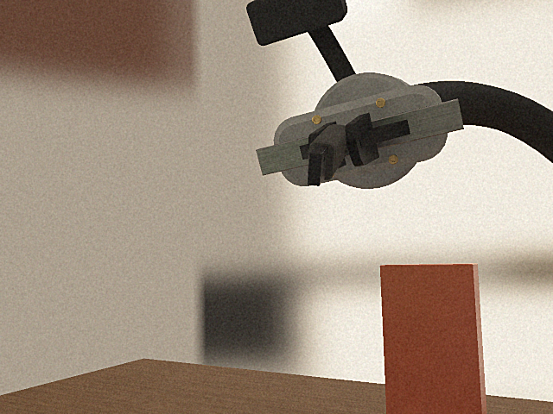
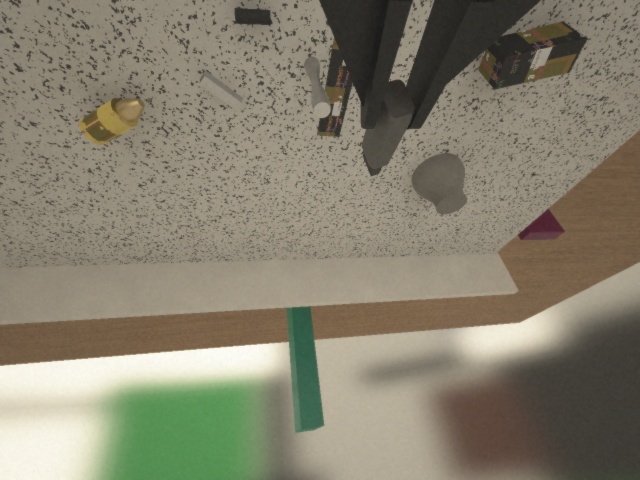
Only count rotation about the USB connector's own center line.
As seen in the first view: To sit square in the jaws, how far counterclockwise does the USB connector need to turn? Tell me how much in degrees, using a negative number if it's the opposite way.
+20

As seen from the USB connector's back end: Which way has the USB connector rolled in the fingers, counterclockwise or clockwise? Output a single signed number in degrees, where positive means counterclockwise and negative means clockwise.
+20
